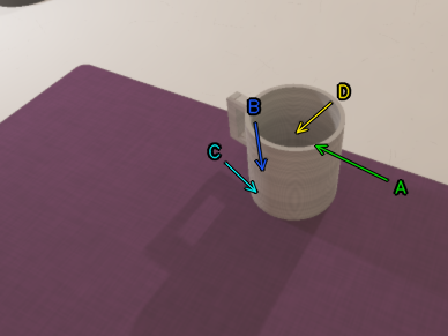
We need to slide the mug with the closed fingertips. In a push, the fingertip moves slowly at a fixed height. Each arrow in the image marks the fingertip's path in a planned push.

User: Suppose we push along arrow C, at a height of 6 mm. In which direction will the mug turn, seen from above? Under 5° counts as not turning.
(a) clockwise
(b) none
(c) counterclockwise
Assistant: c
